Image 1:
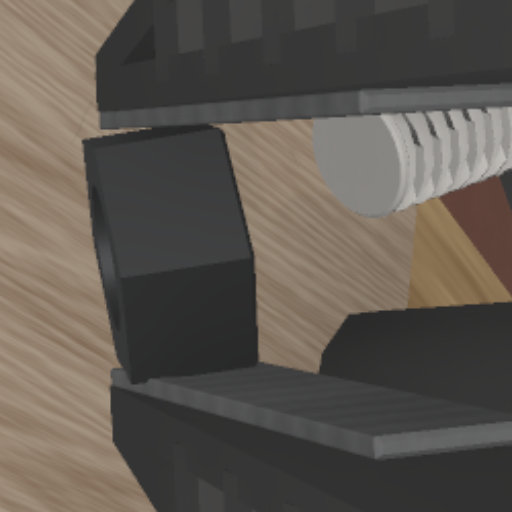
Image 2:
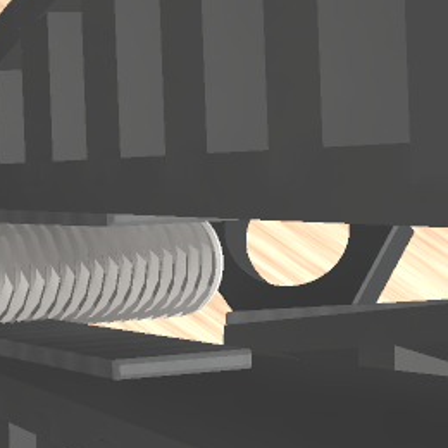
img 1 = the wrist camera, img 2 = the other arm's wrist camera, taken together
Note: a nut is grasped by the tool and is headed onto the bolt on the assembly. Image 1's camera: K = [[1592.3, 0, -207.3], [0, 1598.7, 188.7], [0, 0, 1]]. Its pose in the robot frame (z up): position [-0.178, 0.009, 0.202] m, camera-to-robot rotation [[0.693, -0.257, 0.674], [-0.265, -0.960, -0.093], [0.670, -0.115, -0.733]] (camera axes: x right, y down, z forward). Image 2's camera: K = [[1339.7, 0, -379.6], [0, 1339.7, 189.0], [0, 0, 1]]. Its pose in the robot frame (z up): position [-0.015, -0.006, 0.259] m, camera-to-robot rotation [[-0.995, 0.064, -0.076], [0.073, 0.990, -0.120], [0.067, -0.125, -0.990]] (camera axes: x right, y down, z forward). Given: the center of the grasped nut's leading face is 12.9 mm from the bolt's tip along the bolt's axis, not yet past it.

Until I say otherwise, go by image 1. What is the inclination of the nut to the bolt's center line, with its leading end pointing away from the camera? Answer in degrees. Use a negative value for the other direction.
-24

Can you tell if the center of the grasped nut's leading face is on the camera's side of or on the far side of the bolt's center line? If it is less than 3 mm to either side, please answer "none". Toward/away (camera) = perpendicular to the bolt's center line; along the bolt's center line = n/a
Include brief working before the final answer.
Image 1: leading end at [229, 238], bolt at [354, 155]
Image 2: leading end at [285, 229], bolt at [177, 260]
Let g be the gap along the axis, d the offset away from image 1's camera, and s the offset downward in image 1
s ≈ 2.6 mm
In image 1 it looks 9.6 mm out along the axis: 0.79 g + 0.61 d - 0.01 s = 9.6
In image 2 it looks 9.2 mm out along the axis: 0.64 g - 0.76 d + 0.12 s = 9.2
Solving: g = 12.9 mm, d = -0.9 mm
=> none

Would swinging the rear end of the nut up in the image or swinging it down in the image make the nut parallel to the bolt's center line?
down

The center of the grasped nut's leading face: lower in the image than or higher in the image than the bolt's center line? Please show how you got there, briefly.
Leading end at [229, 238], bolt at [354, 155]
Gap along the axis ≈ 12.9 mm
Pushed straight on, it lands at [376, 185]
Its miss has a component of 36.1 px down in the image
Scale that way ≈ 14.05 px/mm
Offset = 36.1 / 14.05 = 2.6 mm
=> lower
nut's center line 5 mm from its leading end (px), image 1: [156, 249]
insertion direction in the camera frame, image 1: [0.90, -0.28, 0.32]
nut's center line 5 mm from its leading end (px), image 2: [296, 235]
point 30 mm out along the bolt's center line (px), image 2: [388, 250]
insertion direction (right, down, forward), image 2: [-0.88, 0.01, -0.47]
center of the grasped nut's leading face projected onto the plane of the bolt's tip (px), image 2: [188, 232]

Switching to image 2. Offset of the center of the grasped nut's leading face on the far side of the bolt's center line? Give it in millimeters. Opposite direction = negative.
-1.3

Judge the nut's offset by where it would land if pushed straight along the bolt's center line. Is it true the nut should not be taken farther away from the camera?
No

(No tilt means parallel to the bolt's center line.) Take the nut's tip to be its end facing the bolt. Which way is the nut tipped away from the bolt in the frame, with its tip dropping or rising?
rising

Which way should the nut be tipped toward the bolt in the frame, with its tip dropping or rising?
dropping
